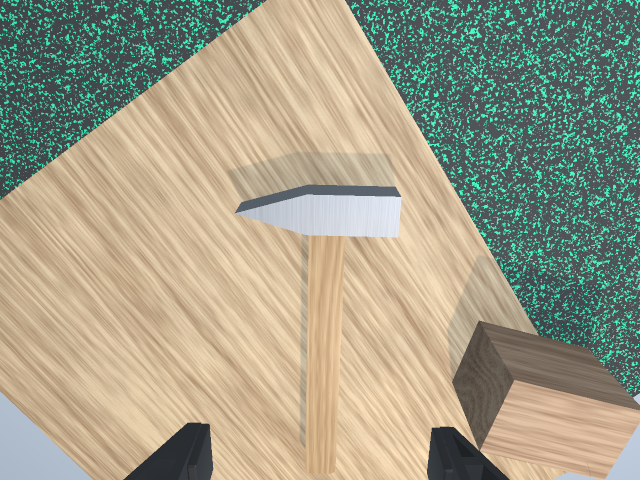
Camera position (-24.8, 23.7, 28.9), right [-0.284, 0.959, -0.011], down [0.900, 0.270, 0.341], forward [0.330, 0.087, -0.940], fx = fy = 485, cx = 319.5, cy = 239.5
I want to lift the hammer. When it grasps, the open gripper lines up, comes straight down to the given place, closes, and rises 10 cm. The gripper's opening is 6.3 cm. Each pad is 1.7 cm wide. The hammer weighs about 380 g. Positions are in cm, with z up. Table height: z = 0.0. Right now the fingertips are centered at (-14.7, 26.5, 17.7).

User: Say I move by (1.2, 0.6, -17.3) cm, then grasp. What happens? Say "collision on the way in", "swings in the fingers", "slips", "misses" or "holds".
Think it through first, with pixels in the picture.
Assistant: Open fingertips: (276, 261) and (376, 262)
Their height above the table: 0.4 cm
Way in: clear.
The fingers overlap it by 1.4 cm from their tips.
Width at the pads: 2.1 cm
Once gripped, the pads press on it head-on.
Weight: about 380 g
Center of mass: (331, 228), 2.5 cm horizontally from the middle of where it's gripped
The pads can hold that.
Answer: holds
